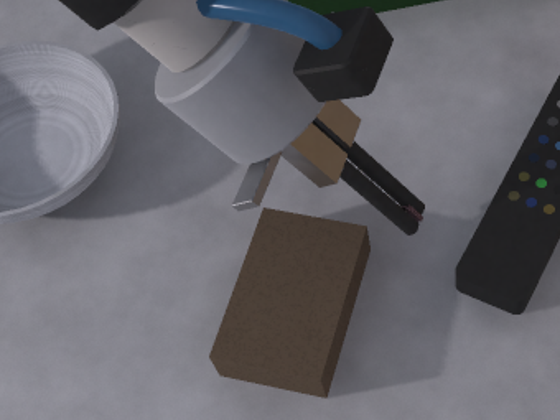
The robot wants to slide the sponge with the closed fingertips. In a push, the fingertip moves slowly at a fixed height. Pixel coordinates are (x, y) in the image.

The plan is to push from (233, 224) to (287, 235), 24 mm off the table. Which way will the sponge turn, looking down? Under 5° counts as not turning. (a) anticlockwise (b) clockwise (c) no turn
b
